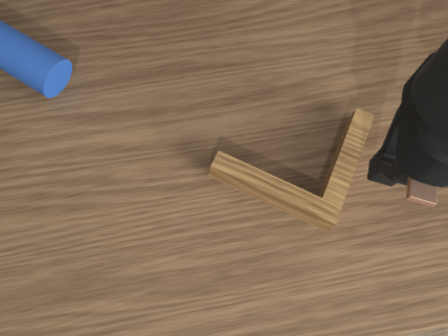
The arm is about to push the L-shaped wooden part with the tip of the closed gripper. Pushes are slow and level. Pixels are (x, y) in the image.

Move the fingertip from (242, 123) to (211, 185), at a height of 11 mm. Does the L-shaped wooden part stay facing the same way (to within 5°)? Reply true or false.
false
